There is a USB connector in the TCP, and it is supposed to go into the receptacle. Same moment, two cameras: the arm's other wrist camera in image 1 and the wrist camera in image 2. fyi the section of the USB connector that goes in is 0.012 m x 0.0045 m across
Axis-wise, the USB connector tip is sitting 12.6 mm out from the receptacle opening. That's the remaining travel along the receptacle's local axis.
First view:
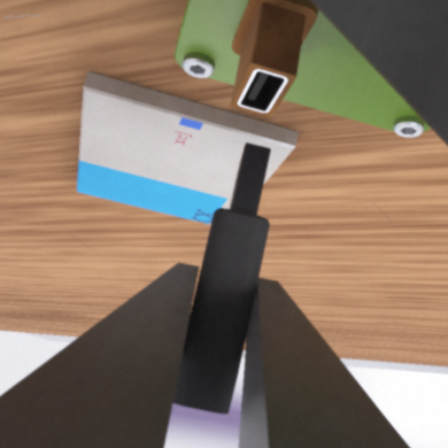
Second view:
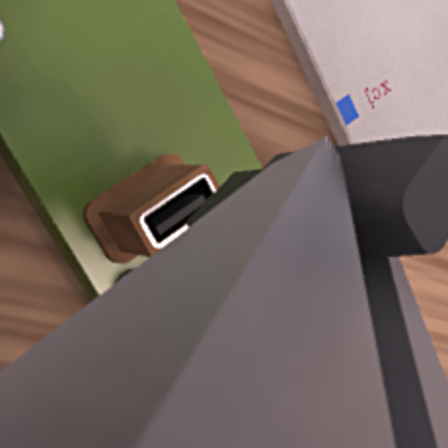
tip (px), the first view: (254,155)
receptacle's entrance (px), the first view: (261,92)
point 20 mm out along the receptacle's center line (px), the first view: (244,191)
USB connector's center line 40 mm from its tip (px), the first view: (204,384)
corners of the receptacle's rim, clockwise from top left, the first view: (257,70), (286,78), (265,111), (239,104)
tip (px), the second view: (217,207)
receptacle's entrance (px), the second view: (181,209)
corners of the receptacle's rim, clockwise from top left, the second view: (141,218), (204,175), (218,202), (157,246)
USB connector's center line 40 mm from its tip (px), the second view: (421,193)
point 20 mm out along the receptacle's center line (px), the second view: (243,214)
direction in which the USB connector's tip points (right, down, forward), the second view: [-0.74, 0.13, 0.66]
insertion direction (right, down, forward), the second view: [-0.64, 0.07, 0.76]
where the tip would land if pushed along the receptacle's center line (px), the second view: (180,205)
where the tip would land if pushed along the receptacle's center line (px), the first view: (265,93)
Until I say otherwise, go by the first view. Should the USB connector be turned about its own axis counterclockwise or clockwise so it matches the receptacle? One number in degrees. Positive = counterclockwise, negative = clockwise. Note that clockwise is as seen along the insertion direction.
-8
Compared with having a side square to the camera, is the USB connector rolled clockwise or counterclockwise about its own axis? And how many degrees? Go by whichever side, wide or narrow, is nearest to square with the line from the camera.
clockwise, 2°
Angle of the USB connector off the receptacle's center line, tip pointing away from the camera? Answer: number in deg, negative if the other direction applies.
-8
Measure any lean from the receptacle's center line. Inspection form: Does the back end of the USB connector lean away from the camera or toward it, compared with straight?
The back end leans 8° away from the camera.
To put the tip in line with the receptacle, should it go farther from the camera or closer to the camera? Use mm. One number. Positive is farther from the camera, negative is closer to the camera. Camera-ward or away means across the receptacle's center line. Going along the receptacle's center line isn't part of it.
-0.4
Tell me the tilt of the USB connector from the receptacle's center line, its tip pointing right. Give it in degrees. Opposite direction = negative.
2
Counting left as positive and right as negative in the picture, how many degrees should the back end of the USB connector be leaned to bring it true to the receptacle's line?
-2°
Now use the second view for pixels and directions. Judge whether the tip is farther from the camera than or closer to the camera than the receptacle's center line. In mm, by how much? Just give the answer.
closer, 0.3 mm
